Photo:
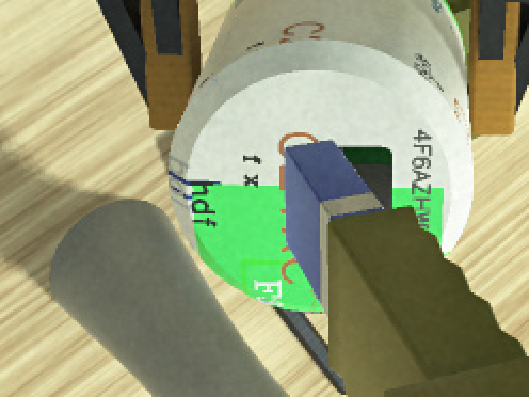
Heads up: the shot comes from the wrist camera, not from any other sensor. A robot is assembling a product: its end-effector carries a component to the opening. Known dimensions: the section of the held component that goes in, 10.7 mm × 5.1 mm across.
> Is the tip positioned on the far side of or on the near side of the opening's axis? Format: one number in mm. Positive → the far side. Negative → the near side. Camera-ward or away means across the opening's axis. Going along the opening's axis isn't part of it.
-5.5

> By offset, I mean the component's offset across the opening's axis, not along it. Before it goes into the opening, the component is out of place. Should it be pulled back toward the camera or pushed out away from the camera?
Pushed out

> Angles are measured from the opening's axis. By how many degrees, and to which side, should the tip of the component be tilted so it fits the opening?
21.4° to the right

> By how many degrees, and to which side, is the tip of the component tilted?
21.4° to the left

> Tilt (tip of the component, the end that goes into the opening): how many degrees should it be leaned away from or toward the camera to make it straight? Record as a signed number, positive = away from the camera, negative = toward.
-4.3°
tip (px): (308, 189)
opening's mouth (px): (362, 196)
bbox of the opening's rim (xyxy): [331, 145, 392, 246]
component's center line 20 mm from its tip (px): (375, 293)
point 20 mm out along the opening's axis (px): (351, 303)
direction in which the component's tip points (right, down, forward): [-0.37, -0.26, 0.89]
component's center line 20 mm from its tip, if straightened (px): (286, 306)
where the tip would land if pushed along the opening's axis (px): (316, 145)
